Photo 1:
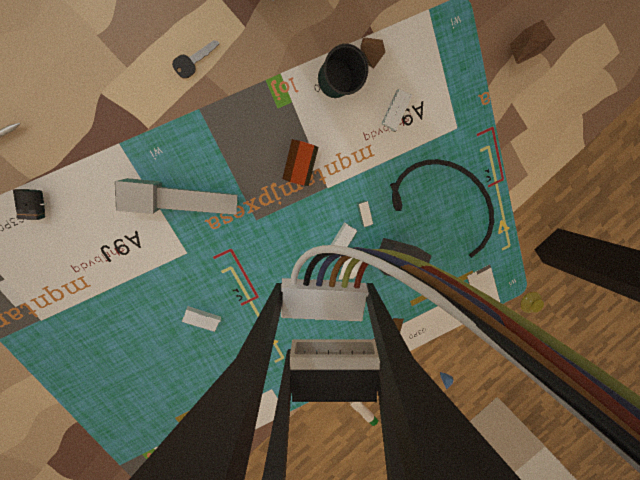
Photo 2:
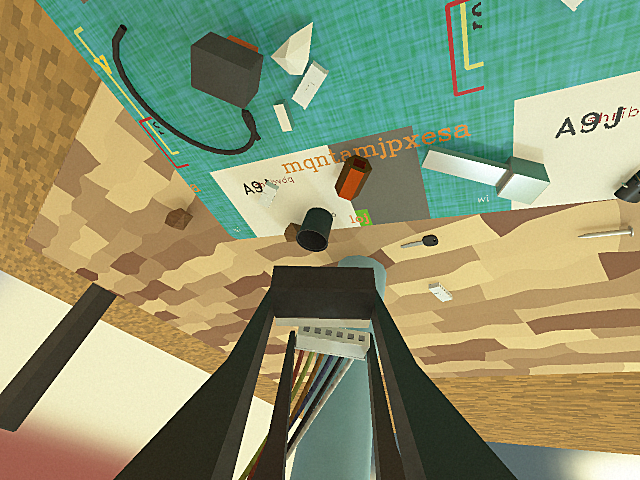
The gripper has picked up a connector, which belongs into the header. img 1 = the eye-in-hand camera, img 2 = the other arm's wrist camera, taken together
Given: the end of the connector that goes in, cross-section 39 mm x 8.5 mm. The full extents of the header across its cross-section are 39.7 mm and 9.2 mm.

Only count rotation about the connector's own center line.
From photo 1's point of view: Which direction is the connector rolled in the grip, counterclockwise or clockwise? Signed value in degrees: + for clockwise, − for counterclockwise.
-6
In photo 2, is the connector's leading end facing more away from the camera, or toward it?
toward
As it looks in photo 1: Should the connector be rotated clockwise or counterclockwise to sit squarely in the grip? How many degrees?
clockwise, 6 degrees
